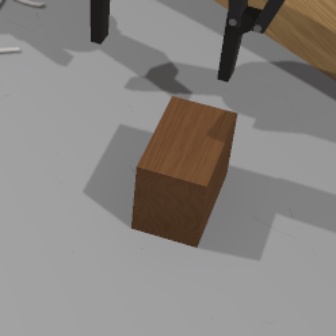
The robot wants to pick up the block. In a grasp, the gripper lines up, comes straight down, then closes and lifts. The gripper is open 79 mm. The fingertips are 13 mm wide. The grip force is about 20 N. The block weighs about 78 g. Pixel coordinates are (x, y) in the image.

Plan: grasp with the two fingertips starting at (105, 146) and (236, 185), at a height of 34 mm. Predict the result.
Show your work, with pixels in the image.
Way in: clear.
The fingers overlap it by 16 mm from their tips.
Width at the pads: 39 mm
Once gripped, the pads press on it head-on.
Weight: about 78 g
Center of mass: (184, 170), 8 mm horizontally from the middle of where it's gripped
The pads can hold that.
Answer: It's held firmly, and lifts cleanly.
